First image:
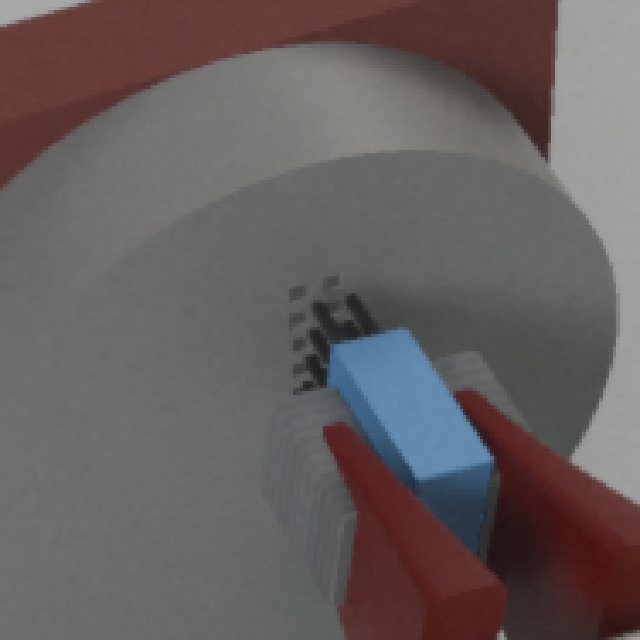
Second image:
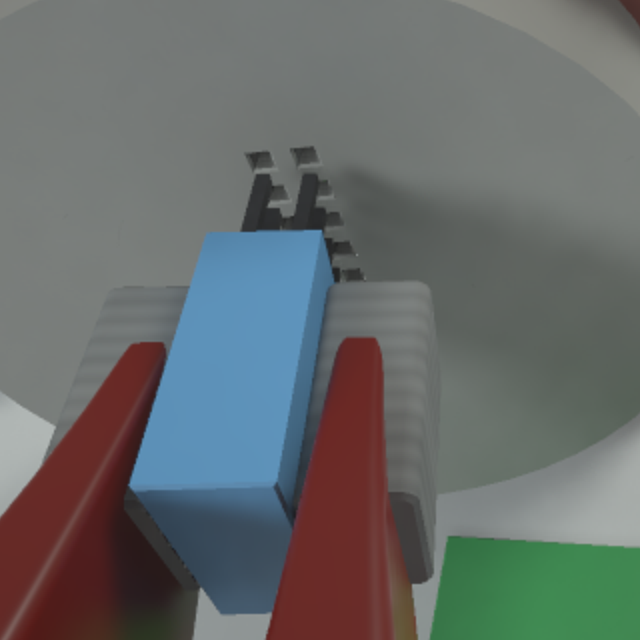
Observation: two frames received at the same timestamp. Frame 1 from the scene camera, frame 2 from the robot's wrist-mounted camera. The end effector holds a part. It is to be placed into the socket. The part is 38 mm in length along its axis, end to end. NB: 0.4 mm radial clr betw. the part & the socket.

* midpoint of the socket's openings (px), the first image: [318, 339]
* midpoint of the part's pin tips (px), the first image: [326, 354]
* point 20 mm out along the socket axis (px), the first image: [378, 434]
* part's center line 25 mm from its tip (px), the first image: [402, 474]
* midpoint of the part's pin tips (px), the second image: [305, 243]
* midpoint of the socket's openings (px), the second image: [310, 223]
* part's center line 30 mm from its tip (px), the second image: [260, 475]
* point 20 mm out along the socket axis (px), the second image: [284, 359]
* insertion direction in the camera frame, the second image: [-0.03, -0.74, 0.68]
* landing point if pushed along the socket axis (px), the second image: [309, 224]
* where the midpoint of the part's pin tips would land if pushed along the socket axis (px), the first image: [316, 340]
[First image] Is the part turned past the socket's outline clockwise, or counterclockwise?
clockwise
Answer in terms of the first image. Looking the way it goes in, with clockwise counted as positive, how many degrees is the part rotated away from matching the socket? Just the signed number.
+6
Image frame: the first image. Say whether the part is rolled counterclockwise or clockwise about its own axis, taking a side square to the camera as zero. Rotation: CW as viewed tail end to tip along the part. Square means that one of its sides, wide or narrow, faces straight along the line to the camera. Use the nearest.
clockwise
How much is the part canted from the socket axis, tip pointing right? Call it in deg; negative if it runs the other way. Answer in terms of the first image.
0
